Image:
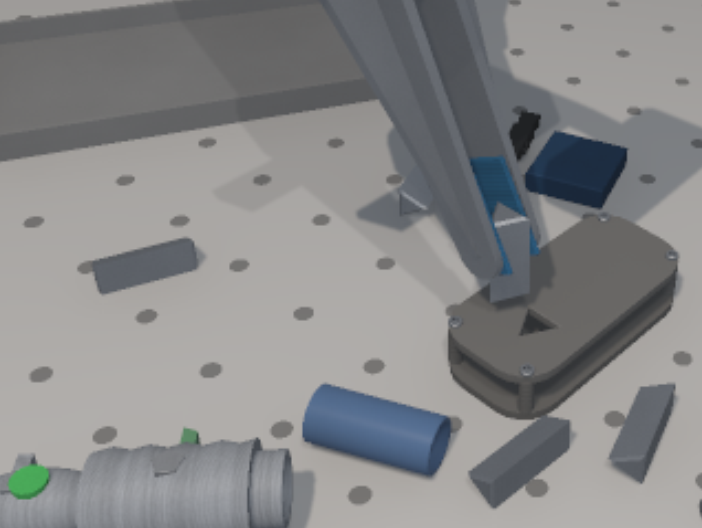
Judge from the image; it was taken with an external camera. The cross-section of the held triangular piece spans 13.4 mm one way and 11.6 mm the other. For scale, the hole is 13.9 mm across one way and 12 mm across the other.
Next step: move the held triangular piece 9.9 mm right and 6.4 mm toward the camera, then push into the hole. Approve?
Yes. It's already straight, so go ahead.
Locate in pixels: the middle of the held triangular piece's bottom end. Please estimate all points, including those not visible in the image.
[506, 292]
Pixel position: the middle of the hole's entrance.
[535, 322]
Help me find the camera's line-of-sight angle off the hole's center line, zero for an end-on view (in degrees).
46 degrees
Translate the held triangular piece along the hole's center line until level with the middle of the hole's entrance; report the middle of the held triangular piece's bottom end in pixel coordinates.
[506, 308]
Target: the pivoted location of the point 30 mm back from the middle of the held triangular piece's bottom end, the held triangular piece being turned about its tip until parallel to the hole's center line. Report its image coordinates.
[507, 220]
